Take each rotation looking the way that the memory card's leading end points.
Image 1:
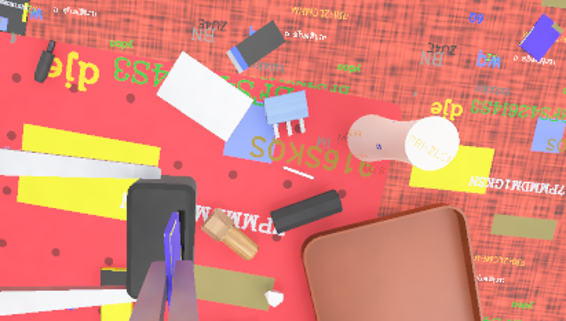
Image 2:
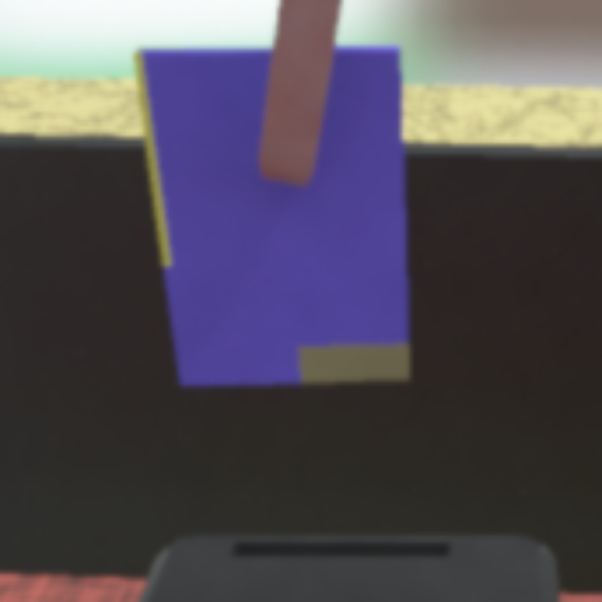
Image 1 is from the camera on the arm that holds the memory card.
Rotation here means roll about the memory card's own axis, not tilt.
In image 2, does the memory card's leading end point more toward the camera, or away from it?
Away
